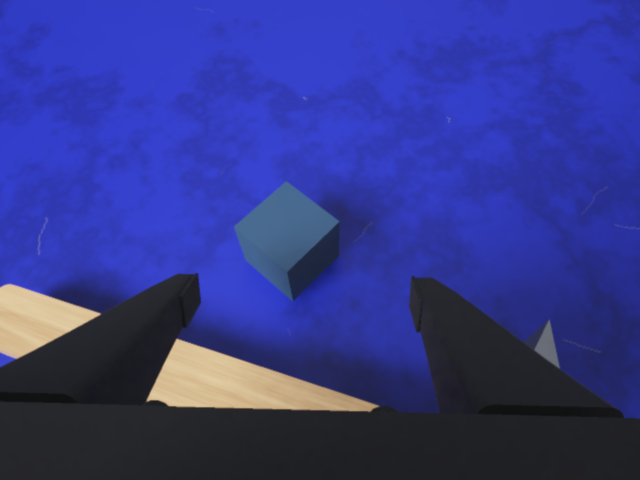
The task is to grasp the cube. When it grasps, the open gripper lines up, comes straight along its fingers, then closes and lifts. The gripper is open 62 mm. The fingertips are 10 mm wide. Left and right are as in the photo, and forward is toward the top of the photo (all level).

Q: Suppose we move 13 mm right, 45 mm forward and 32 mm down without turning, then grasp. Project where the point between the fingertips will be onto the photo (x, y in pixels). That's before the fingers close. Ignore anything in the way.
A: (342, 215)

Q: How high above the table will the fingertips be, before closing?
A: 20 mm

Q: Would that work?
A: No.
